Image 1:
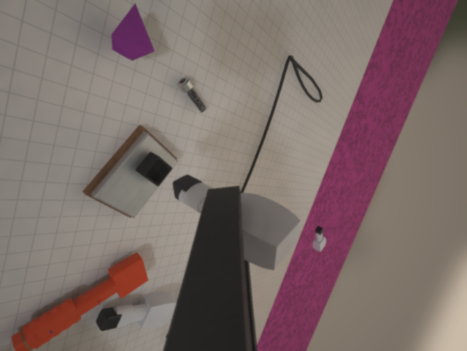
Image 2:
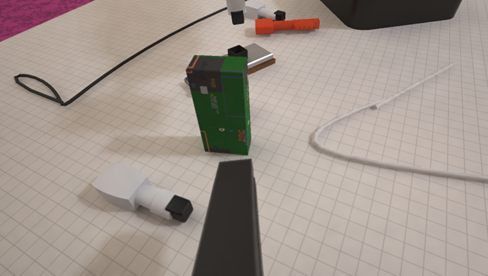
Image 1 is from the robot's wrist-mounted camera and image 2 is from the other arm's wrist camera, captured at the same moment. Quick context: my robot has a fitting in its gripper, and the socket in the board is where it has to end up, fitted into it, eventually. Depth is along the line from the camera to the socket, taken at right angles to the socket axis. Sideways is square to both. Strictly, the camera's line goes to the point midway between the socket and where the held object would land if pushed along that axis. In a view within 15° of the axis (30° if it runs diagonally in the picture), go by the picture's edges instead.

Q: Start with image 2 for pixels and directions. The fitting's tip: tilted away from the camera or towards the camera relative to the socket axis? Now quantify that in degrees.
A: 2° towards

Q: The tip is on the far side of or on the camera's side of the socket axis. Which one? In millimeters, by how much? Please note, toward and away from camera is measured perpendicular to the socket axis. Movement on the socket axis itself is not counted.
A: 3.7 mm to the camera's side

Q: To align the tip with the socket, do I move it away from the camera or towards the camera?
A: Away

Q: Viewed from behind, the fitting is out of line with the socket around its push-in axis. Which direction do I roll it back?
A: Counterclockwise

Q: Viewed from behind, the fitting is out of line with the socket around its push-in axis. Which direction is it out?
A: Clockwise

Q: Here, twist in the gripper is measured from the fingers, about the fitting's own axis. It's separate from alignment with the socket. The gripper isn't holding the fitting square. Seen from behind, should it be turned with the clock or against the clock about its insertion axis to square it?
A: It should be turned against the clock.
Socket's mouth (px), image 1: (158, 171)
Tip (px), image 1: (180, 185)
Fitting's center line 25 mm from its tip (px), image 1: (215, 204)
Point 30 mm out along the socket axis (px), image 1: (188, 190)
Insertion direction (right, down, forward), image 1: [-0.71, -0.34, 0.61]
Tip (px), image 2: (238, 22)
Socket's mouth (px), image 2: (237, 49)
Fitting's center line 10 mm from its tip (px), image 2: (236, 10)
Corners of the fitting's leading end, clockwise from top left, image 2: (233, 20), (243, 19), (243, 23), (233, 25)
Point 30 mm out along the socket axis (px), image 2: (235, 18)
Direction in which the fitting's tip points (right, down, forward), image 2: [0.13, 0.71, 0.69]
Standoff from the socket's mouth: 27.9 mm
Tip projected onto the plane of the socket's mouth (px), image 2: (240, 51)
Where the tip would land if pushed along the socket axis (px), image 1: (153, 168)

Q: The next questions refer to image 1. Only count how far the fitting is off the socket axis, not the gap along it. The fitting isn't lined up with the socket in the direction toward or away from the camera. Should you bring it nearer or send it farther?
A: Farther

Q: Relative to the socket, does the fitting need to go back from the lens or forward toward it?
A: Back from the lens, 4.6 mm.

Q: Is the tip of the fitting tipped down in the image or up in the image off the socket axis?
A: Down

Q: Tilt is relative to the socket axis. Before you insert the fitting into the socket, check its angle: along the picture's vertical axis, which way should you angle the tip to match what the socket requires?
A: Up

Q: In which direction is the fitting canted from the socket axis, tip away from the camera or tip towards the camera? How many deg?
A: 4° towards
